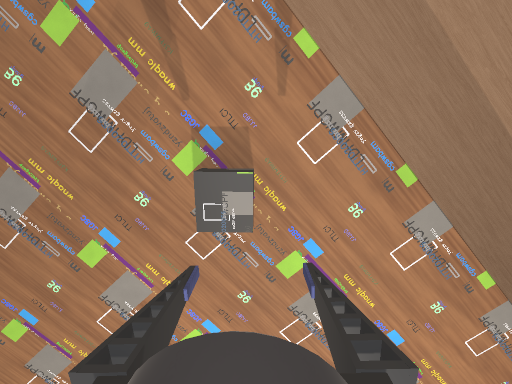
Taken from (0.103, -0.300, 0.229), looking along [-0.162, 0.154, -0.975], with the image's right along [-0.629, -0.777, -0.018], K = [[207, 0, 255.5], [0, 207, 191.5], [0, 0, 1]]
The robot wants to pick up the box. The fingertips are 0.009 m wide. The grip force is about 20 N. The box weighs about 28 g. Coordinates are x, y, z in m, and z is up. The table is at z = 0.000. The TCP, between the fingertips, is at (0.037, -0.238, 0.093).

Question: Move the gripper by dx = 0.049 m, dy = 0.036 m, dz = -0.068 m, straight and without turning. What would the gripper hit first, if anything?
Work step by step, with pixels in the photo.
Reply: Path of the gripper's tip: (250, 269) to (197, 217)
Height above the table: 0.093 m to 0.024 m
After 0.084 m, a finger hits the box at (239, 215).
Answer: The box

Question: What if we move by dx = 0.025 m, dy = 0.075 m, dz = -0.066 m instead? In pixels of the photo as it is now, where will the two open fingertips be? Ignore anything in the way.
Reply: (150, 256) and (220, 254)

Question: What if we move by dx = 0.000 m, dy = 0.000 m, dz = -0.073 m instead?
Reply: (218, 230) and (289, 228)
